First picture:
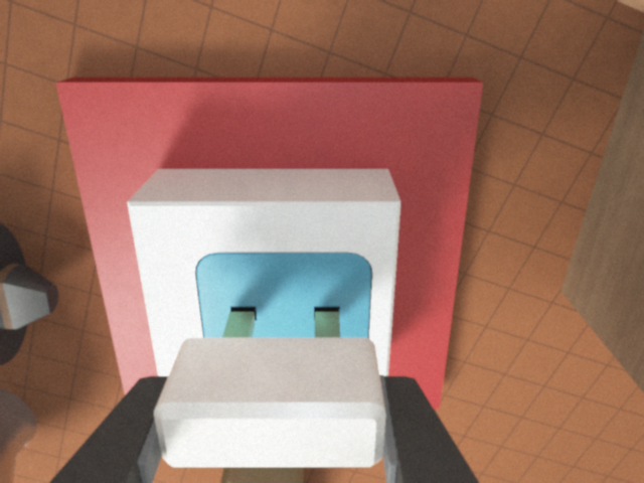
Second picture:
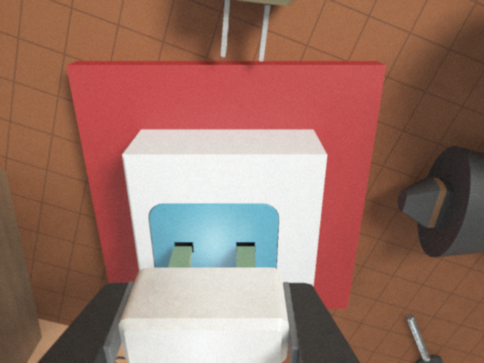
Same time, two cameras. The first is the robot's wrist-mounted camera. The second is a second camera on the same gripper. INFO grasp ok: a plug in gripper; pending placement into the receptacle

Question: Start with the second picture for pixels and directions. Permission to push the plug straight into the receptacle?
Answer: Yes. It's lined up and straight, so push it straight in.
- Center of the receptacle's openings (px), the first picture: (285, 313)
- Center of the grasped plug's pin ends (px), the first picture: (284, 317)
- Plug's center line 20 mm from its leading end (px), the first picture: (278, 367)
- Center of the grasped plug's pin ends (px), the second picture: (214, 250)
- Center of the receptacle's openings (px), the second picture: (214, 247)
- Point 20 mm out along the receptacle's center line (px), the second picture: (210, 285)
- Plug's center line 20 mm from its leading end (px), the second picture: (210, 289)
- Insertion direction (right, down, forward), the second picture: [0.00, -0.44, 0.90]
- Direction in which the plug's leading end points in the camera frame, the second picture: [0.00, -0.44, 0.90]
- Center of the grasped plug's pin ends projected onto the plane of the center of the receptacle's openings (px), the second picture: (214, 247)
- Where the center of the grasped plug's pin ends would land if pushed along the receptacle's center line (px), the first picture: (285, 313)

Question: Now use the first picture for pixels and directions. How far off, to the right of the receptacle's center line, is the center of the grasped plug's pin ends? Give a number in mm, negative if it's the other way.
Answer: 0.0
